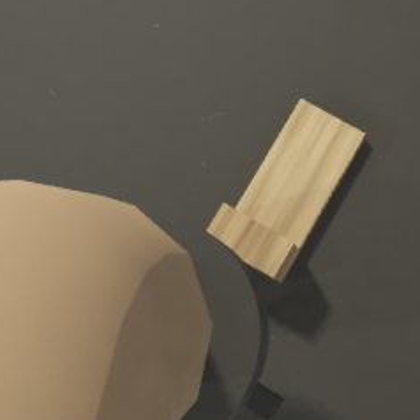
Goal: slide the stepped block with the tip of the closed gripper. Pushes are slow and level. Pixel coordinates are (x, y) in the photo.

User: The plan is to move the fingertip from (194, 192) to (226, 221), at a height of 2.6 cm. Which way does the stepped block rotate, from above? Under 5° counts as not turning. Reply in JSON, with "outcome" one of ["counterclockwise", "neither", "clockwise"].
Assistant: {"outcome": "counterclockwise"}
